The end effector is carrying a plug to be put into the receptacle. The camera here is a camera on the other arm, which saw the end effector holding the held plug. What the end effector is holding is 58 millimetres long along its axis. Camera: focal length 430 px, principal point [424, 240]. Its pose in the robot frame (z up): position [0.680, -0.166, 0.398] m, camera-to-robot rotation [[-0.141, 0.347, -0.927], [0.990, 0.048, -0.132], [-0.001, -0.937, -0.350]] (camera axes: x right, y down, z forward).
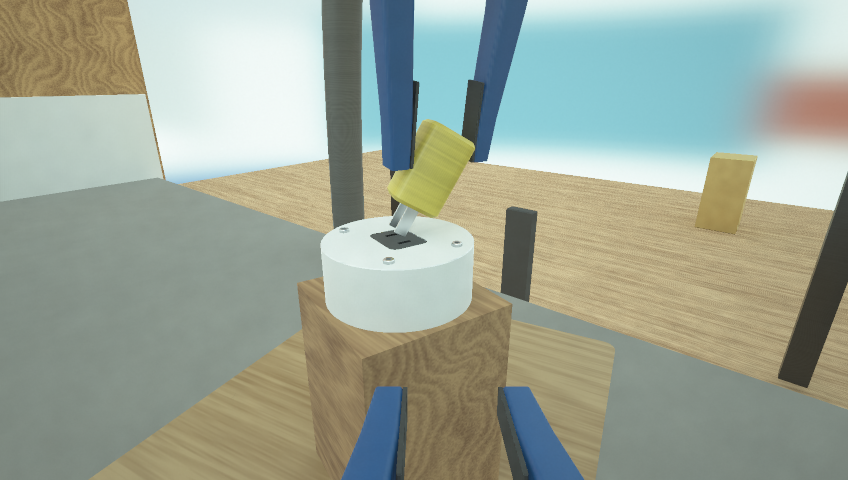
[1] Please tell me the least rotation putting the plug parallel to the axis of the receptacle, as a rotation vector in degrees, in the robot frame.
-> [27, 13, 0]
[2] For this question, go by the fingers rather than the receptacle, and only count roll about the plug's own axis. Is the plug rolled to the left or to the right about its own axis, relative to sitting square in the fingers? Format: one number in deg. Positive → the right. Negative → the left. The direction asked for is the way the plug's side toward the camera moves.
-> -18
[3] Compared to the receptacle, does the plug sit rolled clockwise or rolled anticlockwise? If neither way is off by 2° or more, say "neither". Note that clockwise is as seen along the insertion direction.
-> clockwise
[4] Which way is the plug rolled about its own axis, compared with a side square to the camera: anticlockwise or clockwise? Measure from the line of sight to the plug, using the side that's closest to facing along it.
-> anticlockwise
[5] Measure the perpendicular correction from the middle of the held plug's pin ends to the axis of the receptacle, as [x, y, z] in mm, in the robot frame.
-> [5.5, 1.9, 0.0]
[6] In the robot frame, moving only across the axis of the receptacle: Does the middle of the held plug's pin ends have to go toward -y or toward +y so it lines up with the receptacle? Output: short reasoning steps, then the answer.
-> Move to the right ≈ 0.7 mm, along [-0.21, 0.98, 0.00]
Move further from the camera ≈ -5.8 mm, along [-0.98, -0.21, 0.00]
y: 0.7 × 0.98 + -5.8 × -0.21 = 1.9 mm
=> +y
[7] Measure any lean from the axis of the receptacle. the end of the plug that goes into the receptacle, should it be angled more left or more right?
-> right
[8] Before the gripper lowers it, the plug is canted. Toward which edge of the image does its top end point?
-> Right
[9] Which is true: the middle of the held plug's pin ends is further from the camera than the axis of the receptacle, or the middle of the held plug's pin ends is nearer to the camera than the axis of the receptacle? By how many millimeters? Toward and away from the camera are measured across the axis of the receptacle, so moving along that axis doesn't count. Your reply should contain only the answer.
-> 5.8 mm further
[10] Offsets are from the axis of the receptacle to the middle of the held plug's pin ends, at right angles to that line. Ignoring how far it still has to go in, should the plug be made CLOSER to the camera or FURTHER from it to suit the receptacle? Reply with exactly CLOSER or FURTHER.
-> CLOSER
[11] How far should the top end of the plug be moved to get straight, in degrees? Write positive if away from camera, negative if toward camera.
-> -7°
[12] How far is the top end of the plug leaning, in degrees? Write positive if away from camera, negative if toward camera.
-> +7°
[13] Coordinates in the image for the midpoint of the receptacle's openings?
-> [397, 238]
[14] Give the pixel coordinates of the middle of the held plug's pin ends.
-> [396, 230]
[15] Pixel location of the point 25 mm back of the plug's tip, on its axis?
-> [419, 188]
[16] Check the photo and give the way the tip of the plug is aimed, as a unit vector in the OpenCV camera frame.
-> [-0.48, 0.86, 0.17]
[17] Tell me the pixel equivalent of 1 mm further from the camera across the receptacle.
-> 0.7
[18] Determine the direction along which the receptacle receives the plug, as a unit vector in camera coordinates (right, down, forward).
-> [0.00, 0.94, 0.35]
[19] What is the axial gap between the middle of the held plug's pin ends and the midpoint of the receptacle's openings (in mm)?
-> 2.1
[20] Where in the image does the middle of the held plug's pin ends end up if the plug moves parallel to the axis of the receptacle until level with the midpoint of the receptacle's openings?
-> [396, 234]
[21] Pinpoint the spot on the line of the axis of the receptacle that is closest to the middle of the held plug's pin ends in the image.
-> [397, 234]
